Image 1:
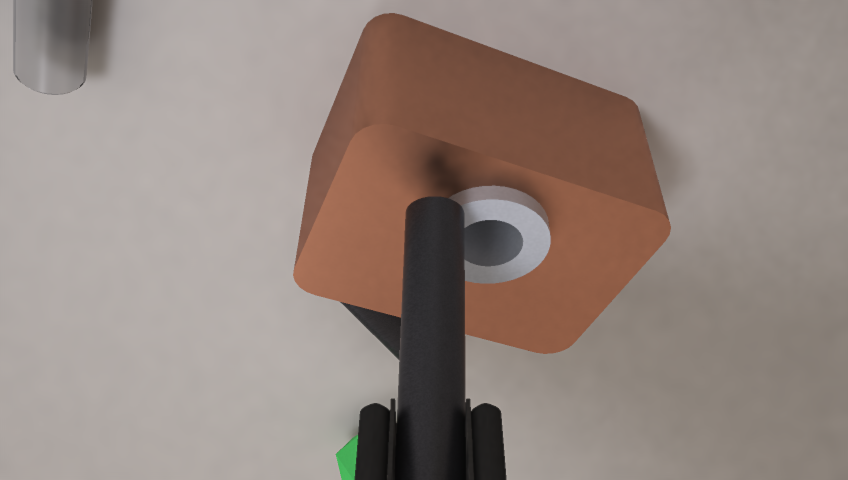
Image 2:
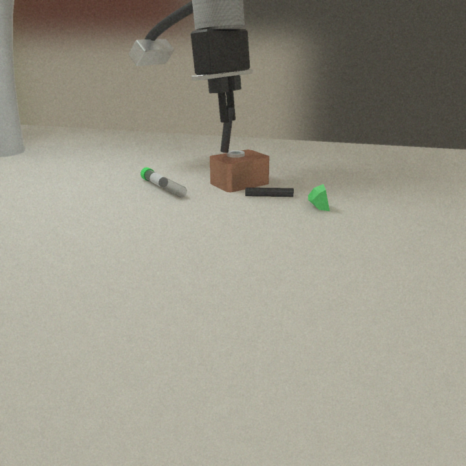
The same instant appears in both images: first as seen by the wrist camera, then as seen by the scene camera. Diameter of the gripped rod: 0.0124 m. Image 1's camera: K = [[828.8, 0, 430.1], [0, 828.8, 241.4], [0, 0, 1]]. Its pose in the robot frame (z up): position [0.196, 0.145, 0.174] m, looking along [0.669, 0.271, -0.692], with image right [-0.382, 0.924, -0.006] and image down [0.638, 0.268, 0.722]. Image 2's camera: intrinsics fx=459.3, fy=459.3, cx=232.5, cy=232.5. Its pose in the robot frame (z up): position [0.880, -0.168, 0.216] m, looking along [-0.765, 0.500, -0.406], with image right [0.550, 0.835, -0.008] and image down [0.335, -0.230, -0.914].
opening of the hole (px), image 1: (489, 243)
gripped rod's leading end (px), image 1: (434, 214)
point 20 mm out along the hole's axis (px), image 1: (493, 313)
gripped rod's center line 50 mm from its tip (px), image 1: (431, 442)
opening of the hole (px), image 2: (235, 152)
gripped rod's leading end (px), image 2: (224, 151)
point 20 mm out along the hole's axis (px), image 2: (235, 139)
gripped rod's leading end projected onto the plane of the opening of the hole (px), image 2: (224, 153)
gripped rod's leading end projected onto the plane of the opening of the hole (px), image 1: (434, 204)

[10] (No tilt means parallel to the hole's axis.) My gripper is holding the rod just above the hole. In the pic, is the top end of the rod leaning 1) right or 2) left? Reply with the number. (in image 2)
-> 1

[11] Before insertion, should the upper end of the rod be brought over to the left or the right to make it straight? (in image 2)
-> left

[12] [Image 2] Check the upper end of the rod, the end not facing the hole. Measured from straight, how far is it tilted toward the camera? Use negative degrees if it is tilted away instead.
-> 5.9°

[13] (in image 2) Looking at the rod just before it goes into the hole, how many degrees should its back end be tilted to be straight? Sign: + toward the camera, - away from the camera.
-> -5.9°

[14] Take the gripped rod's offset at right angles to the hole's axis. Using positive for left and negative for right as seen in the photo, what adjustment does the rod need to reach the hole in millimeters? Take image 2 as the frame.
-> -16.8 mm

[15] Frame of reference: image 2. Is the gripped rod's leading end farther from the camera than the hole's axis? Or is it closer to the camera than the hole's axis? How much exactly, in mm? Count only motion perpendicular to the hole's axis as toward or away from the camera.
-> closer, 3.3 mm

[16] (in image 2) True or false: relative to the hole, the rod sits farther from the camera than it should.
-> False

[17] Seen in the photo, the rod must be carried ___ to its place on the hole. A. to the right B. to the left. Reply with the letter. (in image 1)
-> A
